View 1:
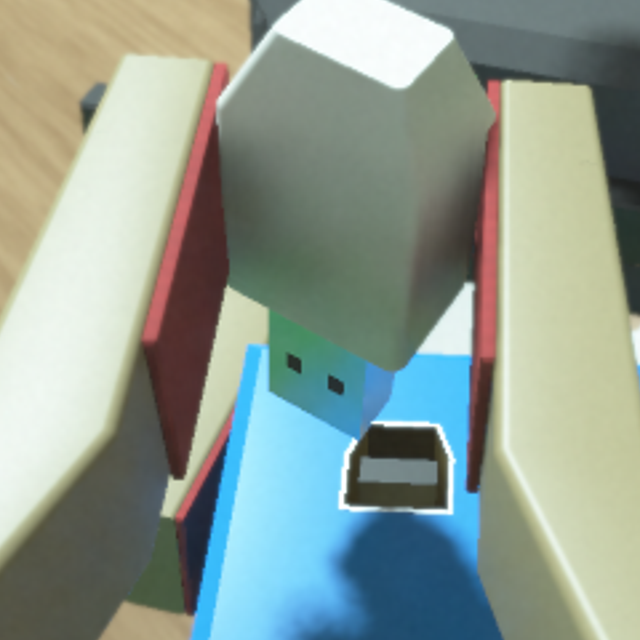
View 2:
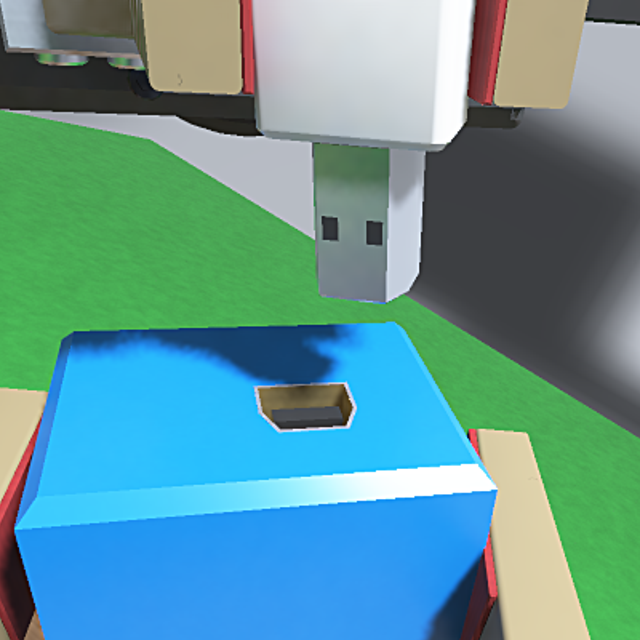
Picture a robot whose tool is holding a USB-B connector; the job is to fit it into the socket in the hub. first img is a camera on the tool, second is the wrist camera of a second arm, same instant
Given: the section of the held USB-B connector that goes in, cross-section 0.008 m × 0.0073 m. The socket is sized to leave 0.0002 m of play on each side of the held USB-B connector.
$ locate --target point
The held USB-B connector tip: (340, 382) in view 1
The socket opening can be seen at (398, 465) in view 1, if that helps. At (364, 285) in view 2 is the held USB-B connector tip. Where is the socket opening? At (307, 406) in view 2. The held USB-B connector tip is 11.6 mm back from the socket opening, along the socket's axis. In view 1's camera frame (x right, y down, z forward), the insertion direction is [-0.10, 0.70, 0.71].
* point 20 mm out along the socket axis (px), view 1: (404, 319)
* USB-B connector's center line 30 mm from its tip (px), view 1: (360, 95)
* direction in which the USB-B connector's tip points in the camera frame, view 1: [-0.15, 0.69, 0.71]
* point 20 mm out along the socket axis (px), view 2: (311, 181)
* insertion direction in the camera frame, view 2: [-0.08, 0.81, 0.59]
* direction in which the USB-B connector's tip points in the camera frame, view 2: [-0.02, 0.80, 0.59]
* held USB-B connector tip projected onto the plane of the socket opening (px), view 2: (356, 403)
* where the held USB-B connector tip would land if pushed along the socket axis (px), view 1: (342, 463)

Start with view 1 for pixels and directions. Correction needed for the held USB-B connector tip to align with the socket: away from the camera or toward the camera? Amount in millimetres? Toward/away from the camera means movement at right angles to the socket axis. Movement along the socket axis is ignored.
toward, 0.4 mm

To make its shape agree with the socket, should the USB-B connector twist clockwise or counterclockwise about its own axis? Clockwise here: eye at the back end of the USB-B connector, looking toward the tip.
counterclockwise

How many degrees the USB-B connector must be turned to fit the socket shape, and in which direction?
27° counterclockwise

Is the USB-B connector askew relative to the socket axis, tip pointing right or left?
left

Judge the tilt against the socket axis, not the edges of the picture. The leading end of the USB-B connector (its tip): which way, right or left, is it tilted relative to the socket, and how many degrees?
Left, 3°
